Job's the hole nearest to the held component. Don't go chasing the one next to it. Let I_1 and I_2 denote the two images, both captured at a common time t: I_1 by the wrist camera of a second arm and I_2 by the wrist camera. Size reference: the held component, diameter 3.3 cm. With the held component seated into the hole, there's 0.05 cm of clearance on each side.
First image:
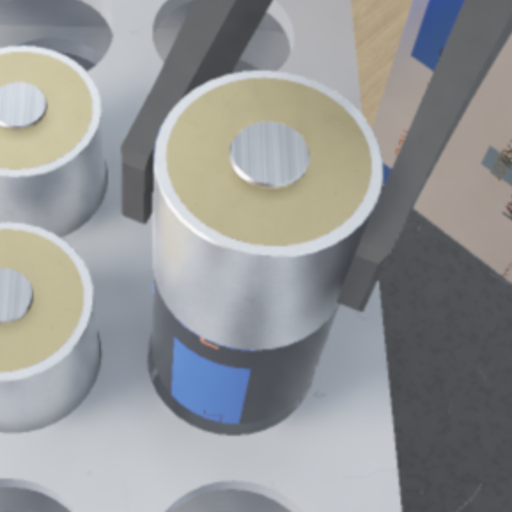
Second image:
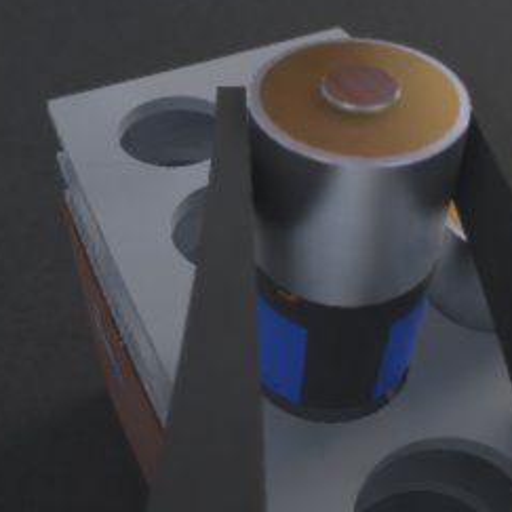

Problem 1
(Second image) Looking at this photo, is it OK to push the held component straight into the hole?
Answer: Yes. It's lined up and straight, so guide it straight in.
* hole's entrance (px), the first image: [231, 357]
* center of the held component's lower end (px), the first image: [235, 347]
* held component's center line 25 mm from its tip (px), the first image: [246, 284]
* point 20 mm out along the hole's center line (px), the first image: [239, 310]
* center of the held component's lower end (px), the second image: [329, 341]
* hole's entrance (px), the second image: [329, 353]
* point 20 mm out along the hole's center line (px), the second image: [338, 292]
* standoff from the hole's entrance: 4.6 mm
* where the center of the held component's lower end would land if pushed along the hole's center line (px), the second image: [327, 354]
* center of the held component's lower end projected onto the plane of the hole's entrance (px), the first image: [233, 357]
